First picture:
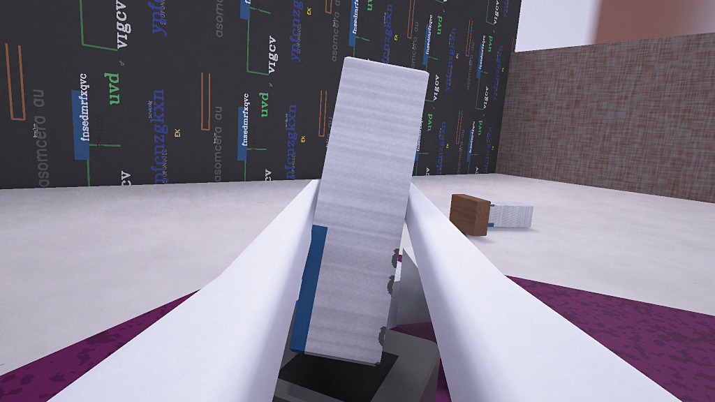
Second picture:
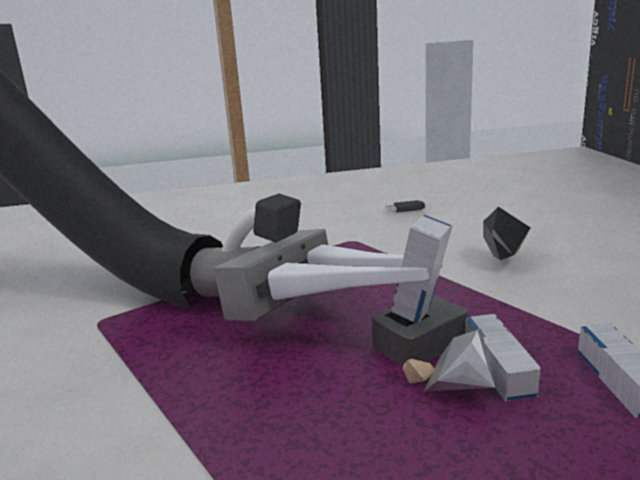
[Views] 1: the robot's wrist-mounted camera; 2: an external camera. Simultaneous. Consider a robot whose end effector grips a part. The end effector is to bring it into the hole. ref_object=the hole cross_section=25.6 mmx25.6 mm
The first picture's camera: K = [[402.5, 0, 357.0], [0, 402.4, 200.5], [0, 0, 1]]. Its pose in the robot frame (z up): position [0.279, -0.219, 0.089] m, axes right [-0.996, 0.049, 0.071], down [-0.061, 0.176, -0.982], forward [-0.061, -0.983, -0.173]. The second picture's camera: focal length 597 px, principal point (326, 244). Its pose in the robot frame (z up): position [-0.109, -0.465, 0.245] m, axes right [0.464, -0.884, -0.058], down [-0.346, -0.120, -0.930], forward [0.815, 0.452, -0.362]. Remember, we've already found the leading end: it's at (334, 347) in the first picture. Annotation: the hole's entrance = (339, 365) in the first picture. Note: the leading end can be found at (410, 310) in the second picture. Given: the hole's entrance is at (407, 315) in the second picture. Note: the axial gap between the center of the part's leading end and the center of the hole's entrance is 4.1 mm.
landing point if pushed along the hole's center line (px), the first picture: (333, 361)
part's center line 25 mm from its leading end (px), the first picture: (351, 257)
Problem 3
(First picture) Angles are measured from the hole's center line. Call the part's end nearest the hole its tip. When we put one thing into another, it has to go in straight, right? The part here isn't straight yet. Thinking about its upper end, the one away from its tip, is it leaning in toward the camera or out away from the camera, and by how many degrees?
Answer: Out away from the camera, 15 degrees.
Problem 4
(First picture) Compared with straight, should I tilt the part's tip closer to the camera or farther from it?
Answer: Farther from the camera.
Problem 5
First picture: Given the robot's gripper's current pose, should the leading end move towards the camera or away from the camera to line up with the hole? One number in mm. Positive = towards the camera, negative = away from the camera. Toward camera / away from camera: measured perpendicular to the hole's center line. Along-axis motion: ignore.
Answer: 1.9
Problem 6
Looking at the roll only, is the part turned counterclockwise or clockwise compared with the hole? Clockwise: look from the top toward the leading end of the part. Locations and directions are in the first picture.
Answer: counterclockwise
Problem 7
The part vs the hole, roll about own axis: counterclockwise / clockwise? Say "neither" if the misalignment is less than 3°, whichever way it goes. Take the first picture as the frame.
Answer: counterclockwise
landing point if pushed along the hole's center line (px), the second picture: (410, 315)
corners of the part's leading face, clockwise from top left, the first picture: (301, 331), (369, 344), (375, 366), (292, 351)
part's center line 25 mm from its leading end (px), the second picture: (416, 284)
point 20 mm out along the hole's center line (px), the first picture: (344, 296)
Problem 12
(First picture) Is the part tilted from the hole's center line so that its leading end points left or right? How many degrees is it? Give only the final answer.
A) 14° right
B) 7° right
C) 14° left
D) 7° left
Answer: D
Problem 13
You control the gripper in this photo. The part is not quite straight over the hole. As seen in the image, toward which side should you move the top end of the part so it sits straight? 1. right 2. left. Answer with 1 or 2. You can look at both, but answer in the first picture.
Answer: 2
